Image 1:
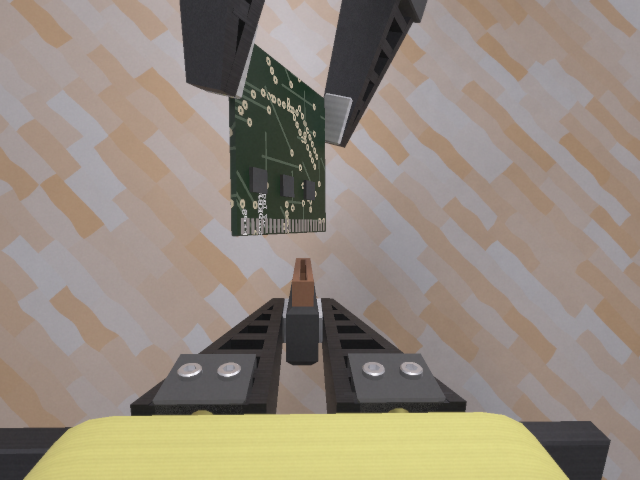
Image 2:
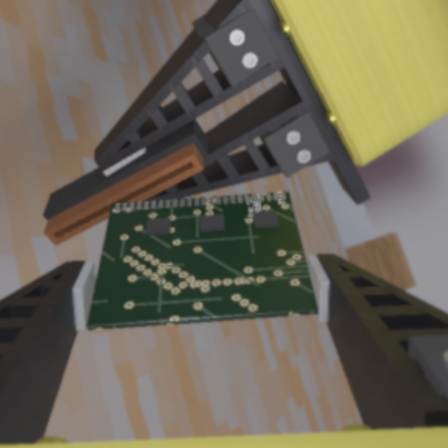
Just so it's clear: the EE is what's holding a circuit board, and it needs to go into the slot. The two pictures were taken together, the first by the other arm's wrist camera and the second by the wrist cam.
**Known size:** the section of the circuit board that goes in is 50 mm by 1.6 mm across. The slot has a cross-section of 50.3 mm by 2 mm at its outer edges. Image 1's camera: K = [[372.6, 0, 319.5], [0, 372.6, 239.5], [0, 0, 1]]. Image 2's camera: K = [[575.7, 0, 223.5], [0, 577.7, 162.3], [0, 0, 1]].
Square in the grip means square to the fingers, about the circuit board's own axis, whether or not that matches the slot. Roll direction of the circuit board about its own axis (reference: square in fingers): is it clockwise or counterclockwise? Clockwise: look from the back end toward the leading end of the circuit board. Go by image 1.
Counterclockwise
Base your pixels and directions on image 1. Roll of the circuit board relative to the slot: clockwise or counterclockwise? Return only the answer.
Clockwise
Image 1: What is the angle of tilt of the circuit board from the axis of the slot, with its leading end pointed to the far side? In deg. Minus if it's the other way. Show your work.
If it were straight, the circuit board would be seen about 87° from end-on
It's seen about 89° from end-on
Its back end leans 89 - 87 = 2° to the far side, so its leading end points to the near side
=> -2
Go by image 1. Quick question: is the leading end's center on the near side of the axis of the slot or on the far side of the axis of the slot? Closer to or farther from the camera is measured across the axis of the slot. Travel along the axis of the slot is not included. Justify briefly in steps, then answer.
Image 1: leading end at (288, 233), slot at (303, 267)
Image 2: leading end at (200, 199), slot at (121, 201)
Let g be the gap along the axis, d the offset away from image 1's camera, and s the offset to the right in image 1
s ≈ -4.5 mm
In image 1 it looks 9.4 mm out along the axis: 0.99 g + 0.14 d = 9.4
In image 2 it looks 21.5 mm across the axis (right is positive): -0.74 d - 0.68 s = 21.5
Solving: g = 13.0 mm, d = -24.9 mm
=> Near side
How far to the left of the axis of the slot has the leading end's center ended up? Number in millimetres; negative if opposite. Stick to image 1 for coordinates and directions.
4.5
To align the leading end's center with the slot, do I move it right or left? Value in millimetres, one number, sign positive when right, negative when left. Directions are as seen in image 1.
4.5
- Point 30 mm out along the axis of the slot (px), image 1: (303, 180)
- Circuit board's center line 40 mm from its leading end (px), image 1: (286, 88)
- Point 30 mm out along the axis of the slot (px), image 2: (111, 265)
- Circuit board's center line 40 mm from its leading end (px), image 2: (202, 304)
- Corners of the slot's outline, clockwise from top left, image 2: (53, 234), (190, 162), (193, 167), (57, 238)
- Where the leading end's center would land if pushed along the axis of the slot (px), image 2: (199, 174)
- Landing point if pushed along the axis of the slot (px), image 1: (288, 280)
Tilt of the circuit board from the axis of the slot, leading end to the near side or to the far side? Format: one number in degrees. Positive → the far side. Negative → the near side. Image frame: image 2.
-2
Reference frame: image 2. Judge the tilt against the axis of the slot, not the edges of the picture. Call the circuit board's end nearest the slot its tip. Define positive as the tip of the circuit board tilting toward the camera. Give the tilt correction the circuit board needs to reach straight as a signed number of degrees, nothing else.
-2
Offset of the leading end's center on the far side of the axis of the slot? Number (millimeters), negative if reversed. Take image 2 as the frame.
-11.1
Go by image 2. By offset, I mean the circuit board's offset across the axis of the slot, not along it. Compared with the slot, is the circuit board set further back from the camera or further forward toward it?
Further forward
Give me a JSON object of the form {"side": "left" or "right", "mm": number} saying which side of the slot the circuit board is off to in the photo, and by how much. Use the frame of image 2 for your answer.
{"side": "right", "mm": 22.9}
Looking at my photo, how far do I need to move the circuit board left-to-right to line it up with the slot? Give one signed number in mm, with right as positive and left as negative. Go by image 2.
-22.9 mm
